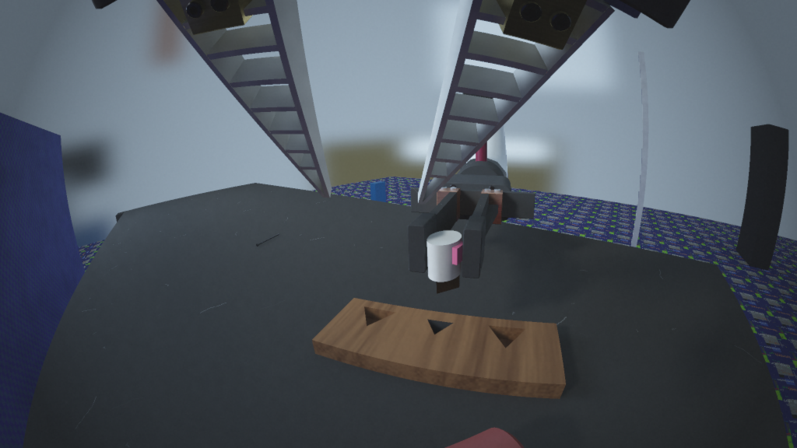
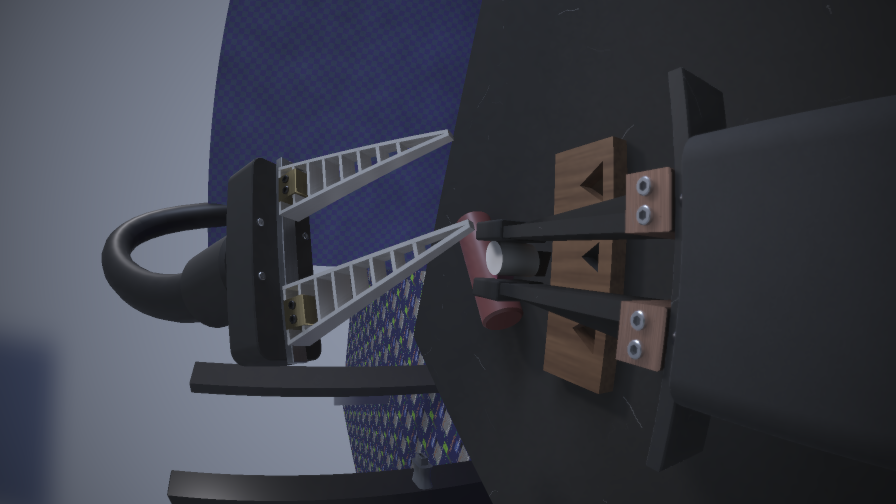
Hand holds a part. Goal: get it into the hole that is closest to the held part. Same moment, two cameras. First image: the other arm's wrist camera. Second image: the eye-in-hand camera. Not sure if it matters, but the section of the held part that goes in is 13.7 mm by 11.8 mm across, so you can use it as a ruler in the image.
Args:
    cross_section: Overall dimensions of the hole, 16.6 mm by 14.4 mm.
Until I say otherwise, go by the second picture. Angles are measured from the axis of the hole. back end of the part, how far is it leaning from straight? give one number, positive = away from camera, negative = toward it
+4.1°

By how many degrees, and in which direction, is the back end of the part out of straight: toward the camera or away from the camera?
4.1°, away from the camera

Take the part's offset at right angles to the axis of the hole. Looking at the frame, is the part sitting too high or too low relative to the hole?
Too low

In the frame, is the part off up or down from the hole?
down

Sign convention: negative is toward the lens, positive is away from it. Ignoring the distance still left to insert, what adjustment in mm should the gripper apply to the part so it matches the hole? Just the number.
-4.2

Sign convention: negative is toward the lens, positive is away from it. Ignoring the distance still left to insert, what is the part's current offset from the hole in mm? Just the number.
4.2

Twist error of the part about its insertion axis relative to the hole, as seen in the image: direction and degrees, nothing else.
clockwise 21.3°
